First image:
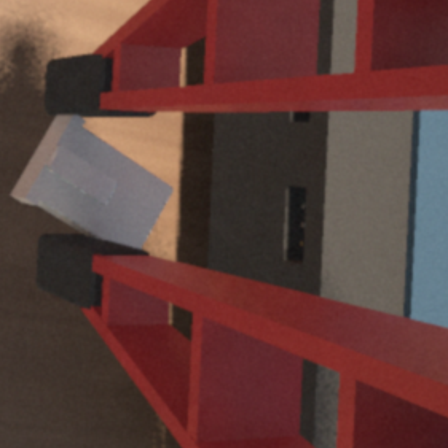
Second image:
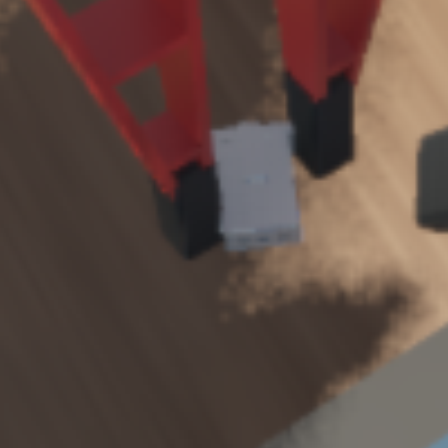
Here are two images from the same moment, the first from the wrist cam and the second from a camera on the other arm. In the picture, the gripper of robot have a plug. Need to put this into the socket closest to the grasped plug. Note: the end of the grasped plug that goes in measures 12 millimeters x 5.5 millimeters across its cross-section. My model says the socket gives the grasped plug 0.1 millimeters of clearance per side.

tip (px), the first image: (146, 222)
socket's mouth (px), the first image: (294, 224)
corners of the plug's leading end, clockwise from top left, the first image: (158, 185), (175, 188), (135, 261), (118, 256)
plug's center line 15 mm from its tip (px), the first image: (65, 169)
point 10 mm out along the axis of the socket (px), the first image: (239, 223)
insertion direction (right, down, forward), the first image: [0.93, 0.04, 0.36]
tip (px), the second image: (263, 239)
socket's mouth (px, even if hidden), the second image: (375, 396)
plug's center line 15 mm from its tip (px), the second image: (252, 158)
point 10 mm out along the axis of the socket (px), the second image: (336, 350)
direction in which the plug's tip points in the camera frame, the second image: [0.16, 0.89, -0.43]
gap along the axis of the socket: 0.0294 m
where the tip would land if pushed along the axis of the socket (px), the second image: (377, 372)
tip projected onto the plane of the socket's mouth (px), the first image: (320, 225)
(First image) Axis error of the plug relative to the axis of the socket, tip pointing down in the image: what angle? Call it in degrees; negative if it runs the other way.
+29
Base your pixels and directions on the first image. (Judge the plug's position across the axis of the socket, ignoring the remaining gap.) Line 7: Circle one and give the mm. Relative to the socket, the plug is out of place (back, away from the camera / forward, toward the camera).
Forward, toward the camera, 7.1 mm
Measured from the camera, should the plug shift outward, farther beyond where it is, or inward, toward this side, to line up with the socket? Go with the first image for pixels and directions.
Outward
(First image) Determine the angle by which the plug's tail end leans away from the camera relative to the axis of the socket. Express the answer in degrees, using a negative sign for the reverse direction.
-4
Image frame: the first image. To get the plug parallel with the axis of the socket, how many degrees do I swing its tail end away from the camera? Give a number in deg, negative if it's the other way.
+4
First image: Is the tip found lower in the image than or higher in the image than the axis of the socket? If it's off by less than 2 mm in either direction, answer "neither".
neither
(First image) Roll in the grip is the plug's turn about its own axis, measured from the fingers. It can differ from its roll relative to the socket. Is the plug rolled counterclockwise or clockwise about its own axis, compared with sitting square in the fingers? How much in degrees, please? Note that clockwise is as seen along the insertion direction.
0°
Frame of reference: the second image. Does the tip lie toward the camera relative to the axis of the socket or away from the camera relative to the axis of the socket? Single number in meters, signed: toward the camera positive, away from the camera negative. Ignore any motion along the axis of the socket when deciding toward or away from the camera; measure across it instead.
+0.0066
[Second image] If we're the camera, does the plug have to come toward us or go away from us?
away from us
